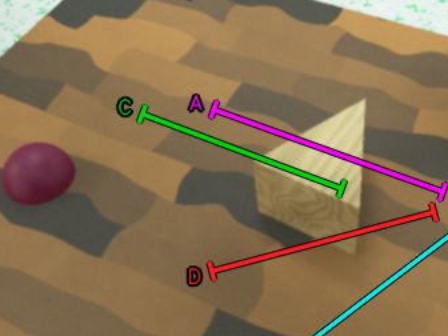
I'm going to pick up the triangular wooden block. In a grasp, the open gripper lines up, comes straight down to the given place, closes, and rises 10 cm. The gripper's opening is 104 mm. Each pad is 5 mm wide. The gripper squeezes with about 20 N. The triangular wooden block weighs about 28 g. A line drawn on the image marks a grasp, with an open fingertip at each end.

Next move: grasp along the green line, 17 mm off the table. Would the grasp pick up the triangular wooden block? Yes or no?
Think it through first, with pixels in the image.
Open fingertips: (142, 114) and (341, 188)
Way in: a finger hits the triangular wooden block at (348, 159).
Answer: No
